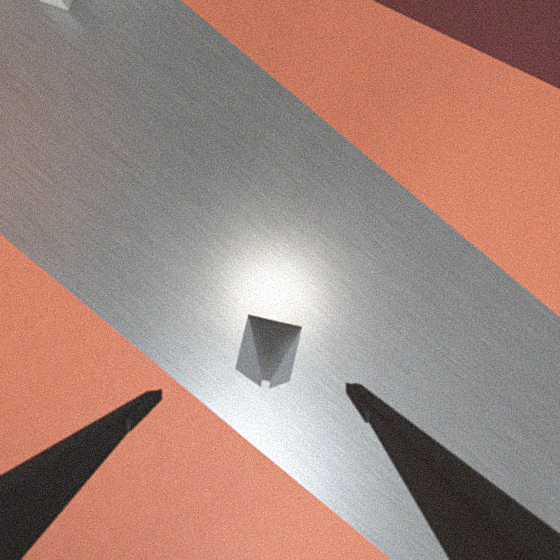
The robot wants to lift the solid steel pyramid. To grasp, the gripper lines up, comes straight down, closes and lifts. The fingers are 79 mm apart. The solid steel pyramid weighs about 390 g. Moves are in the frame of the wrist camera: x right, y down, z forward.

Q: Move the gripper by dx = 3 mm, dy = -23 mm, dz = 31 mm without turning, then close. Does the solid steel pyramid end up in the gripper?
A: No

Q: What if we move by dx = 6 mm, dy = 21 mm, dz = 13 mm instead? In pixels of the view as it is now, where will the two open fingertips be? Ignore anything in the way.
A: [186, 426] and [351, 420]

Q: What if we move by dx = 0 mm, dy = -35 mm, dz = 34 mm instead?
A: [188, 306] and [331, 302]

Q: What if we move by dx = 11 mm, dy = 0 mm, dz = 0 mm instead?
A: [189, 394] and [371, 387]

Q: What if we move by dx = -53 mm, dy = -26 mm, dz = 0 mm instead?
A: [38, 333] and [223, 327]

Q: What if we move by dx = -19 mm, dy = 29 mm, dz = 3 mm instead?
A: [122, 457] and [301, 450]
